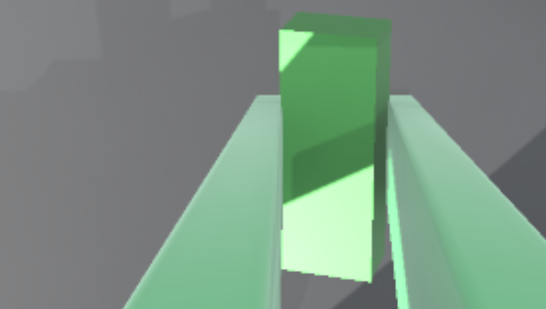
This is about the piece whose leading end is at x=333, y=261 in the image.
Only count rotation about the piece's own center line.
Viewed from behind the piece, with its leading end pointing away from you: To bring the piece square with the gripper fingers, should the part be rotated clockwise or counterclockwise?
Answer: counterclockwise
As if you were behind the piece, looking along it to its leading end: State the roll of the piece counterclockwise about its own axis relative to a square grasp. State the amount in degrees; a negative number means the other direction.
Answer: -17
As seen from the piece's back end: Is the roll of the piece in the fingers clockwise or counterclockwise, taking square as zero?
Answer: clockwise
